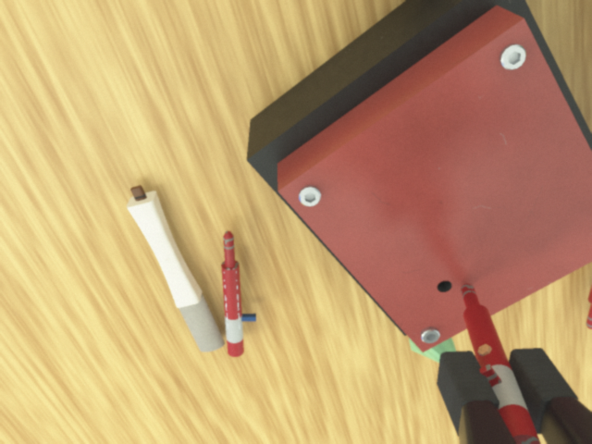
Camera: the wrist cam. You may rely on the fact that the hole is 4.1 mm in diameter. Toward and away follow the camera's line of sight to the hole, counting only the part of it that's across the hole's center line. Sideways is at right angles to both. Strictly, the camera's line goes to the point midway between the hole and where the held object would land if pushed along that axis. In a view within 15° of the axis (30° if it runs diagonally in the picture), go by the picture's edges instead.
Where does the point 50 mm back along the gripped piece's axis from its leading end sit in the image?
(515, 426)

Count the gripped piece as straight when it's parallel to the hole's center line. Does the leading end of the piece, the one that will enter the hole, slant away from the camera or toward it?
away

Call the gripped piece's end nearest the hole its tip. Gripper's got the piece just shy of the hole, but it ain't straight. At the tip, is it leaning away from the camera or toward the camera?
Away

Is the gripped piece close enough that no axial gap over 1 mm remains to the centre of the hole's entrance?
yes

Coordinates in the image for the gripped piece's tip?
(466, 286)

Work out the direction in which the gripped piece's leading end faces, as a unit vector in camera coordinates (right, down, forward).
[0.10, -0.42, 0.90]

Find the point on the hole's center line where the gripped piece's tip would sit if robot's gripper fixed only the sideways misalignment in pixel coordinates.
(445, 288)

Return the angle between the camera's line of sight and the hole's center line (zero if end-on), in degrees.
42 degrees

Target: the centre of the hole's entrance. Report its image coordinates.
(444, 286)

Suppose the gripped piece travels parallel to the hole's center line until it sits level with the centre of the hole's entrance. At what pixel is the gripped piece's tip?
(465, 284)

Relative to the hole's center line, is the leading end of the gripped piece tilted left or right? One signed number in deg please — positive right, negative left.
4

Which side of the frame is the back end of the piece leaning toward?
Left

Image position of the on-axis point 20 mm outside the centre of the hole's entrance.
(467, 337)

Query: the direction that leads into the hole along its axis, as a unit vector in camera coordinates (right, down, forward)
[-0.04, -0.52, 0.85]

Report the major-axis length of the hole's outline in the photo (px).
15 px

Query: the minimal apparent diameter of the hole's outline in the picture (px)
11 px

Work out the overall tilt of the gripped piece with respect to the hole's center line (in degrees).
10 degrees
